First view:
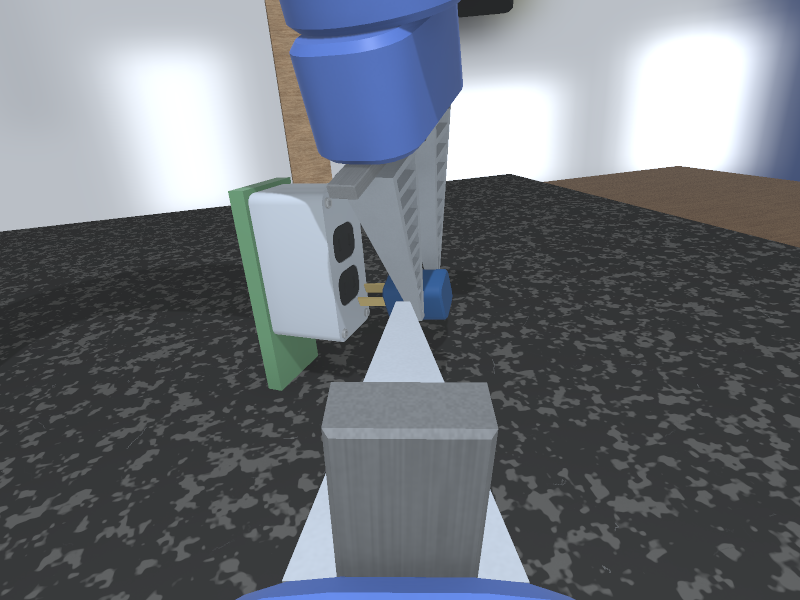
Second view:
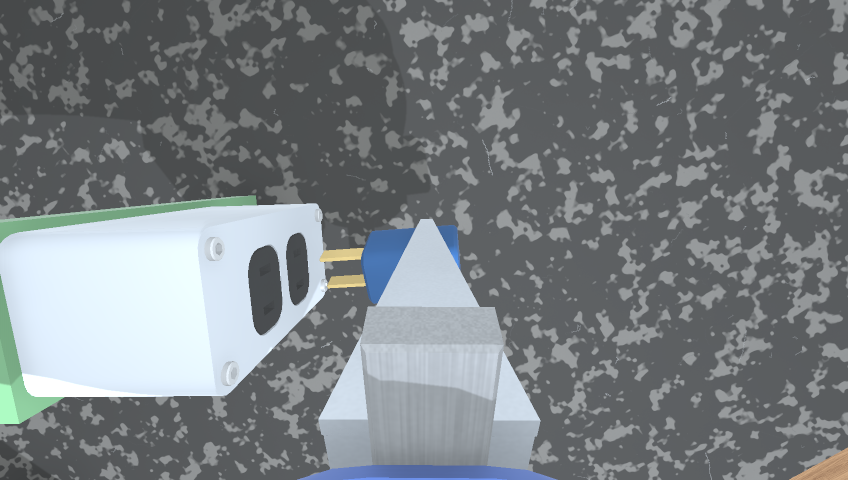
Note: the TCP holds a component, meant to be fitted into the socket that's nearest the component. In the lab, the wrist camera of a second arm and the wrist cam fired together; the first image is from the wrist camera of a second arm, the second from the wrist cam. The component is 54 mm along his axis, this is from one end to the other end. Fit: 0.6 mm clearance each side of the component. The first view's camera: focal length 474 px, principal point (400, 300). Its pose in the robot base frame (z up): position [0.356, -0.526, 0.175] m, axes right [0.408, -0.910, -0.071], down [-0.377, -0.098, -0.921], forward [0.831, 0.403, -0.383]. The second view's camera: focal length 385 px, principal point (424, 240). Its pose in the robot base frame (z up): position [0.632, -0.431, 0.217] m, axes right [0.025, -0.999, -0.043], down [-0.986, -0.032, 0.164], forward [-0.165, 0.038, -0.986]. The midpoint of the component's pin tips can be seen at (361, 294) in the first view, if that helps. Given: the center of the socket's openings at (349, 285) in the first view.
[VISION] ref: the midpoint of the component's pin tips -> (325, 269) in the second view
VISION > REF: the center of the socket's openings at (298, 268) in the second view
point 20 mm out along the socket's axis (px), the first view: (378, 287)
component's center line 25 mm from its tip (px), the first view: (399, 294)
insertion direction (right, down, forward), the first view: [-0.93, -0.08, 0.35]
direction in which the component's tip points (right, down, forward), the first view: [-0.95, 0.00, 0.33]
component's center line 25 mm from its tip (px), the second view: (385, 265)
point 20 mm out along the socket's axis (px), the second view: (349, 267)
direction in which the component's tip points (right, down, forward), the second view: [-0.99, 0.07, 0.11]
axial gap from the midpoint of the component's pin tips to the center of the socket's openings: 9 mm
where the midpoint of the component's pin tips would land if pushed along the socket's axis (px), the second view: (303, 270)
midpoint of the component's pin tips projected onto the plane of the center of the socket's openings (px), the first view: (349, 293)

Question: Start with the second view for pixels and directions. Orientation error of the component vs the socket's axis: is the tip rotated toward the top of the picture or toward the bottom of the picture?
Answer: down

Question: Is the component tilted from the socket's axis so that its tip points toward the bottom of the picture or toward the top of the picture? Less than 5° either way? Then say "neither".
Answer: neither

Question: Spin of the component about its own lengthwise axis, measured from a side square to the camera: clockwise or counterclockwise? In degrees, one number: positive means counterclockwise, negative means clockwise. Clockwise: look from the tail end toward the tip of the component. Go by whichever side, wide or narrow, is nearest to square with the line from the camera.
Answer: 32

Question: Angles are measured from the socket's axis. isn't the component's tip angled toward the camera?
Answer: no

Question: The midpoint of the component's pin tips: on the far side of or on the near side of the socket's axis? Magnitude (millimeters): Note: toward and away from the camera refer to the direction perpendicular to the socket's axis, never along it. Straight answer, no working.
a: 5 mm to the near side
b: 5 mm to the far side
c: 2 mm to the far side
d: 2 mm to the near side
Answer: b

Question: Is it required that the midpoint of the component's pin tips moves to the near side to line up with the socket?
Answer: yes

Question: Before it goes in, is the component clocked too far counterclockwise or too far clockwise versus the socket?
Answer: counterclockwise

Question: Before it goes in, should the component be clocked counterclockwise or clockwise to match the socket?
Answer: clockwise

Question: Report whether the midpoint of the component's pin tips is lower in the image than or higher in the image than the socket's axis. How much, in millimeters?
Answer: 1 mm lower

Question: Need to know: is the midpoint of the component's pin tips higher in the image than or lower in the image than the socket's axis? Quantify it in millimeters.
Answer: 1 mm lower

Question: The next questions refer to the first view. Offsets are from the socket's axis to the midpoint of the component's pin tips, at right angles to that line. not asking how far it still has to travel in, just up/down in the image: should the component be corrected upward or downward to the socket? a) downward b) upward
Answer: b

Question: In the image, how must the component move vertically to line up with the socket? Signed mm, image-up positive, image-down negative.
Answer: +5 mm

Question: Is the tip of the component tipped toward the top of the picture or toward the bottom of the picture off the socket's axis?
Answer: down
